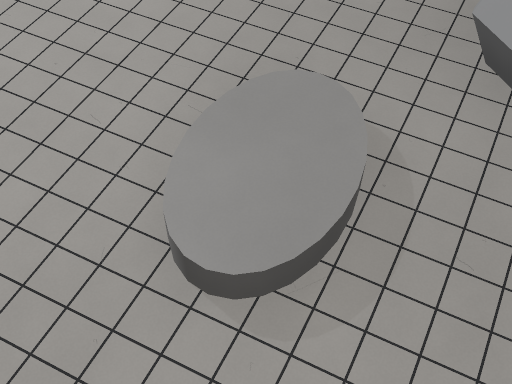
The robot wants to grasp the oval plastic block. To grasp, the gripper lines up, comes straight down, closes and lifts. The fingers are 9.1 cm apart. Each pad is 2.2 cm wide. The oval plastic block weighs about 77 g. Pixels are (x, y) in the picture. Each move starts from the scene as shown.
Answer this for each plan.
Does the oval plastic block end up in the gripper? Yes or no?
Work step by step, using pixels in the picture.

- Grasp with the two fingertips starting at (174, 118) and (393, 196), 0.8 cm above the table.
Way in: clear.
The fingers overlap it by 0.8 cm from their tips.
Width at the pads: 6.6 cm
Once gripped, the pads press on it head-on.
Weight: about 77 g
Center of mass: (268, 172), 0.9 cm horizontally from the middle of where it's gripped
The pads can hold that.
Answer: Yes

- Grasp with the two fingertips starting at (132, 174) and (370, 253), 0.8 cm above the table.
Way in: clear.
The fingers overlap it by 0.8 cm from their tips.
Width at the pads: 6.4 cm
Once gripped, the pads press on it about 5° from head-on.
Weight: about 77 g
Center of mass: (268, 172), 1.9 cm horizontally from the middle of where it's gripped
The pads can hold that.
Answer: Yes

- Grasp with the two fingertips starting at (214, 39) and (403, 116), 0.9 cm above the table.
Way in: clear.
The fingers overlap it by 0.7 cm from their tips.
They meet a corner or a slope.
That's too steep for friction to hold.
Answer: No

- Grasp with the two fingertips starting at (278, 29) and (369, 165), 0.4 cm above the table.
Way in: a finger hits the oval plastic block at (356, 164).
Answer: No

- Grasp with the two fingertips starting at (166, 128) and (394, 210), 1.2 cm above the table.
Way in: clear.
The fingers overlap it by 0.4 cm from their tips.
Width at the pads: 6.7 cm
Once gripped, the pads press on it head-on.
Weight: about 77 g
Center of mass: (268, 172), 0.1 cm horizontally from the middle of where it's gripped
The pads can hold that.
Answer: Yes

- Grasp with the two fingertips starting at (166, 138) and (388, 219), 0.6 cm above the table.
Way in: clear.
The fingers overlap it by 1.0 cm from their tips.
Width at the pads: 6.6 cm
Once gripped, the pads press on it head-on.
Weight: about 77 g
Center of mass: (268, 172), 0.1 cm horizontally from the middle of where it's gripped
The pads can hold that.
Answer: Yes

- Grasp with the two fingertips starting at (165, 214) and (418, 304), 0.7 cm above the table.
Way in: a finger hits the oval plastic block at (176, 175).
Answer: No

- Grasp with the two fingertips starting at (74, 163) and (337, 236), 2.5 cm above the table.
Way in: clear.
Between the pads: nothing. They close 0.9 cm short of it.
Answer: No
